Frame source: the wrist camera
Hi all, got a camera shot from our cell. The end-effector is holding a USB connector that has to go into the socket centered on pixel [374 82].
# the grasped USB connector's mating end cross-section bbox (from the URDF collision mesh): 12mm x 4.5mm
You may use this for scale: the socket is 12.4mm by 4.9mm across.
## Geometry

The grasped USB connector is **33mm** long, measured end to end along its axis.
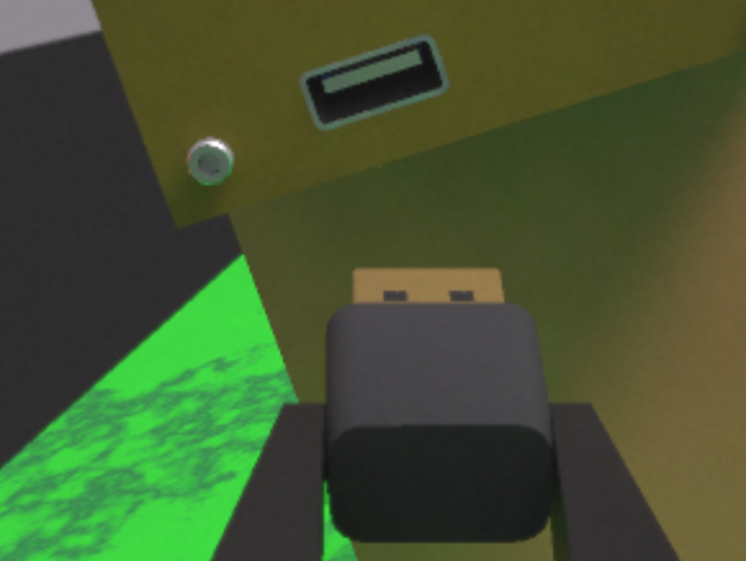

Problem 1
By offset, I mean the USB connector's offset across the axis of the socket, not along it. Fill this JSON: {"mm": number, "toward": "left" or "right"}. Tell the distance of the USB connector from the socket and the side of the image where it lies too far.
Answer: {"mm": 7, "toward": "right"}
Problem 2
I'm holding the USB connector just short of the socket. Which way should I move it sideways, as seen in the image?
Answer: Left.
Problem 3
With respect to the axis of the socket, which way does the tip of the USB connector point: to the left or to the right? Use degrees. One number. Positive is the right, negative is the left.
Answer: -4.5
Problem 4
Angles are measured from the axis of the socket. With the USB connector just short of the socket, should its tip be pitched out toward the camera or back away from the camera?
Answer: Back away from the camera
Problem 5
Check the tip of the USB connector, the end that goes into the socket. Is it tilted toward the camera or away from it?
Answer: Toward the camera
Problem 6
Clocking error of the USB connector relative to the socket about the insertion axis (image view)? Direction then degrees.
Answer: CW 19.4 deg
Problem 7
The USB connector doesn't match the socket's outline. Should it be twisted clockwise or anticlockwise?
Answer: anticlockwise
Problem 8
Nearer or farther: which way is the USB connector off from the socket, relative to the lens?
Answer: Farther
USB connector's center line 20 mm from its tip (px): (434, 402)
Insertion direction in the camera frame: [0.06, -0.24, 0.97]
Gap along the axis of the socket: 37 mm
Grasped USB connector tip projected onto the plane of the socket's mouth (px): (440, 158)
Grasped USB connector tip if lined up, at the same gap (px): (348, 205)
